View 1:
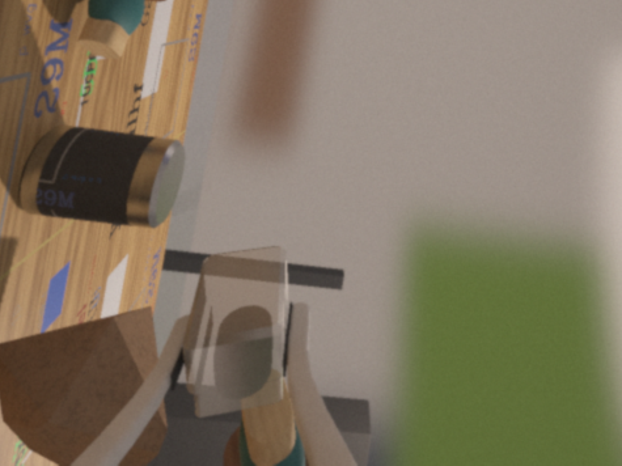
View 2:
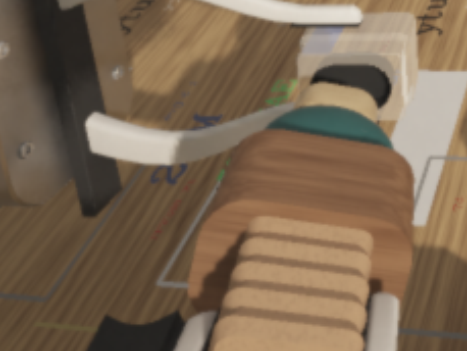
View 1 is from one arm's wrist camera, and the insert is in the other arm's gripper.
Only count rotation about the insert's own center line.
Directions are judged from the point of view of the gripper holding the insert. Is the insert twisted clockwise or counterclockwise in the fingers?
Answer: Clockwise
